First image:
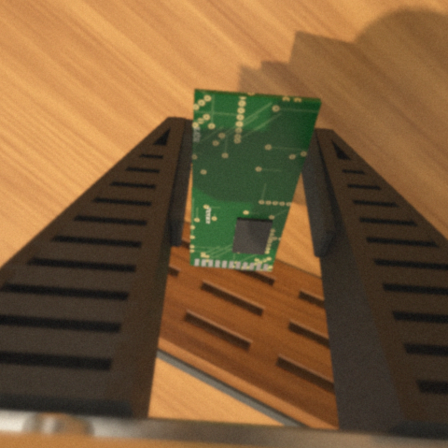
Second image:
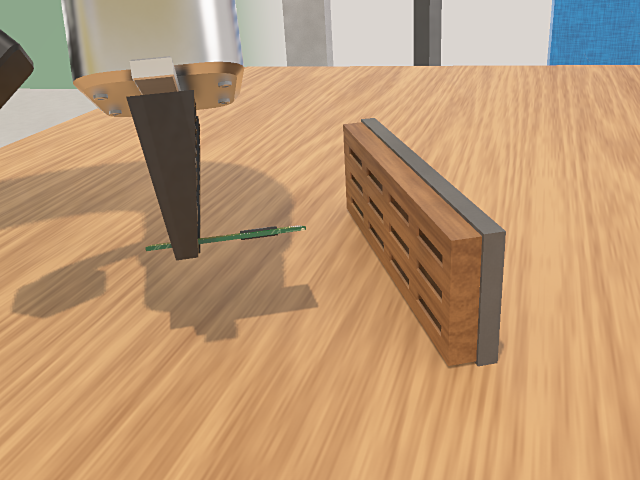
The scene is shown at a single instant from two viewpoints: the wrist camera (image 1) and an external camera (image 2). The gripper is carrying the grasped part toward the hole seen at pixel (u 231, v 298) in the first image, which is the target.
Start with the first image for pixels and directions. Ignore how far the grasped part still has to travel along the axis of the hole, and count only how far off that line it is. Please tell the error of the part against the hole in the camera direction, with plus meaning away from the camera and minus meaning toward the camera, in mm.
-10.9 mm
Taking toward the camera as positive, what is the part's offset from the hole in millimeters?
10.9 mm
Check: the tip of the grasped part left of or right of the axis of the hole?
Left
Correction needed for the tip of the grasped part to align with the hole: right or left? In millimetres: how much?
Right, 2.1 mm
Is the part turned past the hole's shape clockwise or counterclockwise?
counterclockwise
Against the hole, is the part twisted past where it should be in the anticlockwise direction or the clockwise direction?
anticlockwise
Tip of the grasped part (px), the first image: (230, 266)
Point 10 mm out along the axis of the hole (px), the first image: (233, 285)
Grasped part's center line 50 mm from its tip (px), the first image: (251, 137)
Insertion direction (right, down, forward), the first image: [-0.06, 0.71, 0.70]
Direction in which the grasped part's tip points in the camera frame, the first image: [-0.06, 0.71, 0.70]
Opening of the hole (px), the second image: (398, 239)
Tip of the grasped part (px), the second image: (302, 227)
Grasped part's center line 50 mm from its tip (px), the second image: (176, 244)
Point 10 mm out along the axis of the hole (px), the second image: (375, 243)
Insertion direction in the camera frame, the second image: [0.98, -0.13, 0.15]
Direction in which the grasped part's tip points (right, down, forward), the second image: [0.98, -0.13, 0.15]
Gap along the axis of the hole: 40.0 mm
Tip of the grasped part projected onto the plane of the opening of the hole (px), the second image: (397, 214)
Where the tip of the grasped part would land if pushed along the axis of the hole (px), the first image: (221, 324)
